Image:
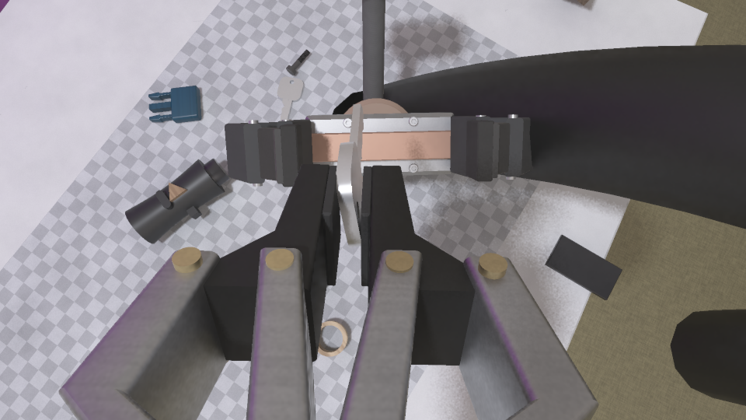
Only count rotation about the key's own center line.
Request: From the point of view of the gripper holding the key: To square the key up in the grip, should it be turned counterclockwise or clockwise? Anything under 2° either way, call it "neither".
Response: Clockwise

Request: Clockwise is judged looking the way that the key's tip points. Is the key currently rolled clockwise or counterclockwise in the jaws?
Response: Counterclockwise

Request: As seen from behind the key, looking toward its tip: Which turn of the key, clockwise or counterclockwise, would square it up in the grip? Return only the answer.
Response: Clockwise
